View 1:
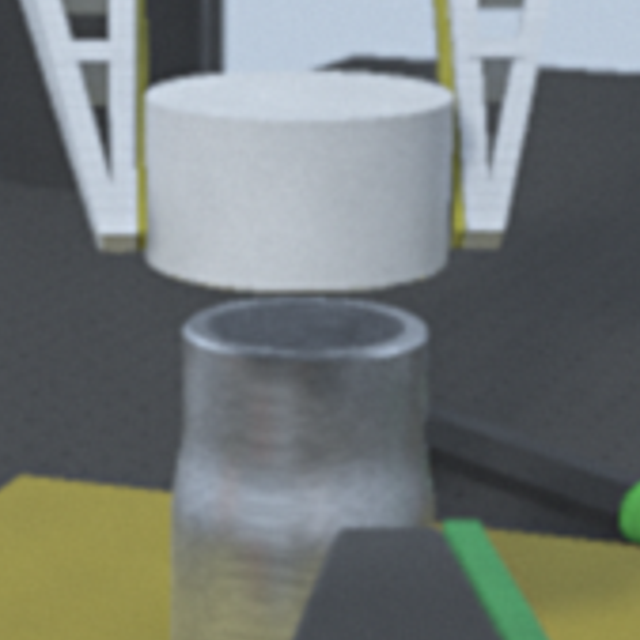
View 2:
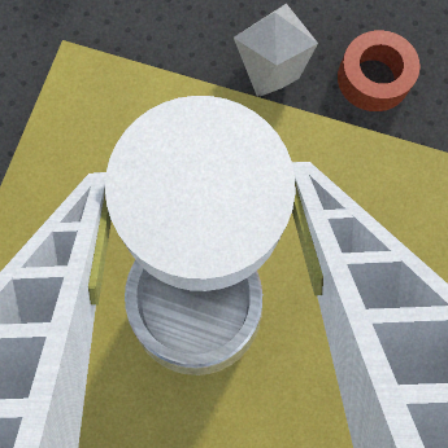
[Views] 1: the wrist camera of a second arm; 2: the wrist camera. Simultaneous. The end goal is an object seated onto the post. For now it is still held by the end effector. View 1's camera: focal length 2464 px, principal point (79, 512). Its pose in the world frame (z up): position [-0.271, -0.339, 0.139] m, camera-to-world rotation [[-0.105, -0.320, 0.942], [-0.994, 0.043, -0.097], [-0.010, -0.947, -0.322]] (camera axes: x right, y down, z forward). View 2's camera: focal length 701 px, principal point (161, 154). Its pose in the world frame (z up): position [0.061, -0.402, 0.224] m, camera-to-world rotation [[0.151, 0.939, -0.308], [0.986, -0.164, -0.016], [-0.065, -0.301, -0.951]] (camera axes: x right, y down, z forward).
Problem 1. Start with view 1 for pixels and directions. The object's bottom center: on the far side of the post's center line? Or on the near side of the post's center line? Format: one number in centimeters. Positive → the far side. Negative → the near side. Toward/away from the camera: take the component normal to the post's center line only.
-1.82
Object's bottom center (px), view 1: (296, 257)
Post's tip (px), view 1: (305, 325)
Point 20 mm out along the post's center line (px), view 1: (308, 177)
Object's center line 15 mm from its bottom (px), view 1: (298, 138)
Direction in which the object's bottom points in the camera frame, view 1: [0.01, 0.95, 0.32]
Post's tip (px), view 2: (193, 295)
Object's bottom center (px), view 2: (200, 207)
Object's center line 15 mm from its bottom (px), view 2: (199, 190)
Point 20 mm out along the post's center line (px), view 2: (191, 284)
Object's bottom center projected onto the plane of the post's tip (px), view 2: (201, 219)
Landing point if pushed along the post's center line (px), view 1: (294, 361)
